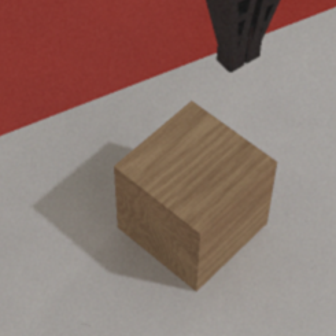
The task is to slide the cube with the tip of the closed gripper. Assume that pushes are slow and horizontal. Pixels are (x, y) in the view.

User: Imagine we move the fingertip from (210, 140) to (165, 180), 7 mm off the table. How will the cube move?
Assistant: It slides, and turns counterclockwise by about 35° (seen from above).
